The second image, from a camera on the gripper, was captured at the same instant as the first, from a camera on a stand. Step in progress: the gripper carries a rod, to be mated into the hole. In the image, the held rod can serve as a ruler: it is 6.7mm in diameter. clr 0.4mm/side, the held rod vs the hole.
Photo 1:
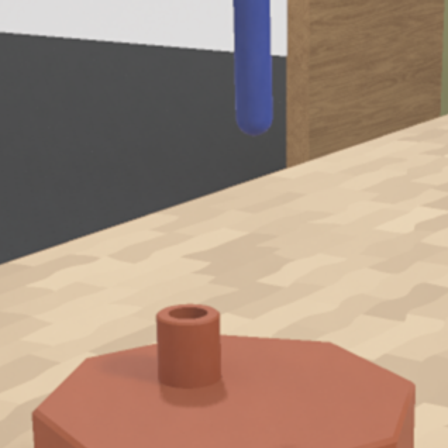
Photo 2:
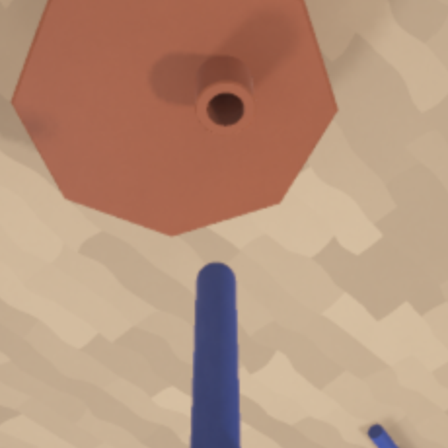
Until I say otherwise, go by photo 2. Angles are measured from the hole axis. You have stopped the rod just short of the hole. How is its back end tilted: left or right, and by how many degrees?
Left, 2°
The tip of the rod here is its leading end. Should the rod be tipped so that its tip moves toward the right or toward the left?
Its tip should move toward the left.
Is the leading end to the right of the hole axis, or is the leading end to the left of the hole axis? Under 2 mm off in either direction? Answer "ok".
left
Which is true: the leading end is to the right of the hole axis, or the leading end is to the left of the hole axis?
left
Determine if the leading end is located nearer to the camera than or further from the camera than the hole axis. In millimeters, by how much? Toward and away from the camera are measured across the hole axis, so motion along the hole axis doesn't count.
further, 12.6 mm
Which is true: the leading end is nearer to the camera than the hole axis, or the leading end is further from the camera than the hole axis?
further
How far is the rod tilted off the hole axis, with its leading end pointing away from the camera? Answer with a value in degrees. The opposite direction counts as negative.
+1
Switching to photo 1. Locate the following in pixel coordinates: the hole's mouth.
[188, 313]
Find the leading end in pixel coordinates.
[254, 134]
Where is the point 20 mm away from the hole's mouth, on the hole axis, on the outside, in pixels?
[185, 210]
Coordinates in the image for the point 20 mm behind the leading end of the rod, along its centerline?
[252, 23]
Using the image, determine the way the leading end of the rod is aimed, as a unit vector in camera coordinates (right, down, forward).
[0.02, 0.93, 0.36]
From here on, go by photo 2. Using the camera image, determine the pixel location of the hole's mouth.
[225, 109]
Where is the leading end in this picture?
[216, 269]
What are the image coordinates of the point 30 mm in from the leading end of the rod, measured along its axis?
[215, 404]
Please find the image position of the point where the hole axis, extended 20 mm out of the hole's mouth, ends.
[229, 161]
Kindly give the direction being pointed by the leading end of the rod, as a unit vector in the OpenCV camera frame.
[-0.02, -0.58, 0.81]
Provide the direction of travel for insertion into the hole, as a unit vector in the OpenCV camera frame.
[-0.05, -0.60, 0.80]
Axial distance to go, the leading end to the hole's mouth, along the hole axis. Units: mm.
34.1 mm
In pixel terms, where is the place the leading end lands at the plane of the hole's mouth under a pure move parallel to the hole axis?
[211, 164]
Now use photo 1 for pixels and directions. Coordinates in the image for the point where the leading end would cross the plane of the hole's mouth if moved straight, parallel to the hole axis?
[256, 312]
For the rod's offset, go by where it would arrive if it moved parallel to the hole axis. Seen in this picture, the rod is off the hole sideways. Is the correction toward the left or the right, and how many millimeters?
Toward the left, 13.0 mm
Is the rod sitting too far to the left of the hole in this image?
No
